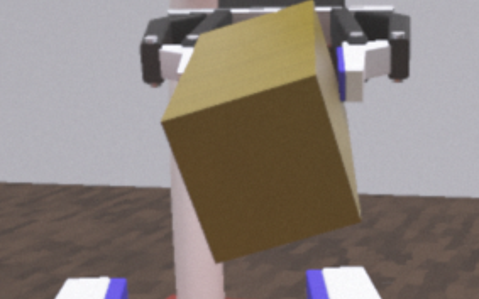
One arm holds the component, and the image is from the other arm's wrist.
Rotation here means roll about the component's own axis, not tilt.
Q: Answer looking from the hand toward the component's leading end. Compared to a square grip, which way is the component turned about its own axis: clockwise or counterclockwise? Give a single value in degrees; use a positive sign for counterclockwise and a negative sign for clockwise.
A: -16
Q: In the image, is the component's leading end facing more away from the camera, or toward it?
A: toward
